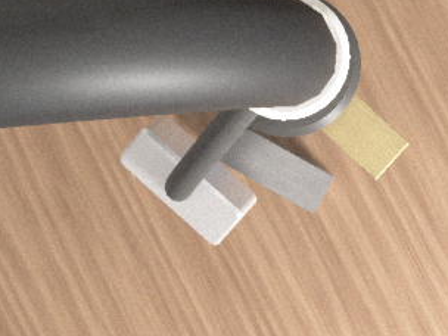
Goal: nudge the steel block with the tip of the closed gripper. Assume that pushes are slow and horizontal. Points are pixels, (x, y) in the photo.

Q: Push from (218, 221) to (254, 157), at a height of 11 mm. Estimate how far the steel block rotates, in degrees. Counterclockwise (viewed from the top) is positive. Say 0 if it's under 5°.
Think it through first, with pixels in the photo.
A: In the photo, it goes mostly up.
The center of mass is at (273, 165).
The push's line passes left of the center of mass.
Pushing up, left of the center of mass, turns it clockwise.
Answer: -22
